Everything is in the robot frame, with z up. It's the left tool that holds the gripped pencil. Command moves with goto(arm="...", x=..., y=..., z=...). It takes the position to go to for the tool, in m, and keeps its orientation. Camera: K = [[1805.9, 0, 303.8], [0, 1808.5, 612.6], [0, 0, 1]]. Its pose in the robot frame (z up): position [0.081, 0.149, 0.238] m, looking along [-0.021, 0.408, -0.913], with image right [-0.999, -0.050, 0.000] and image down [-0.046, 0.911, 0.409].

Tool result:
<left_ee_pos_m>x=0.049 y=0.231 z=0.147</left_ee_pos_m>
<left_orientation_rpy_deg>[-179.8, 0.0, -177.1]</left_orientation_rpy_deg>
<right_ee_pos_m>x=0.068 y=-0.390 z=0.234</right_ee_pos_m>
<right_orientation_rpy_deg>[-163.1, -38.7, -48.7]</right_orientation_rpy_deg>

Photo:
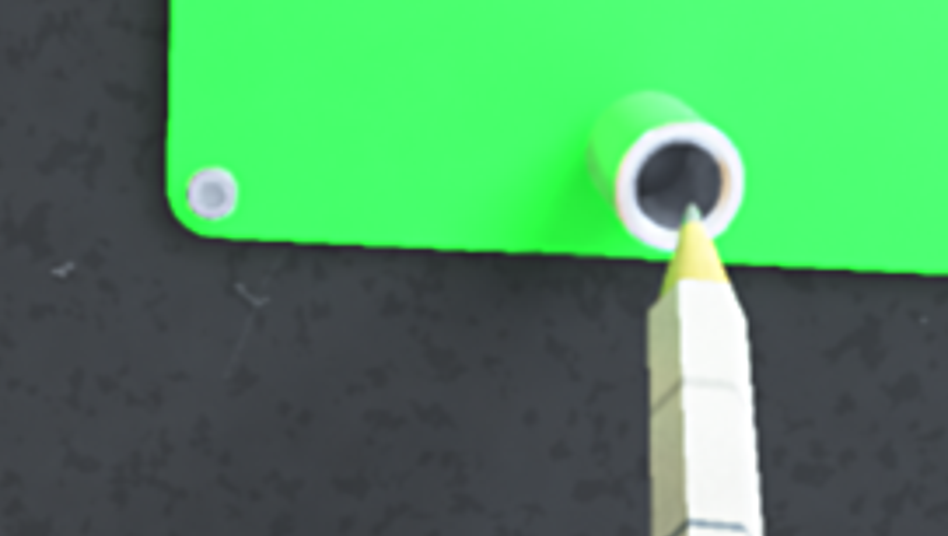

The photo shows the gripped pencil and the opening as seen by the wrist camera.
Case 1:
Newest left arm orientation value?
[-179.8, 0.0, -177.1]
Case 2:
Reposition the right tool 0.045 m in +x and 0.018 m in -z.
goto(arm="right", x=0.113, y=-0.390, z=0.216)
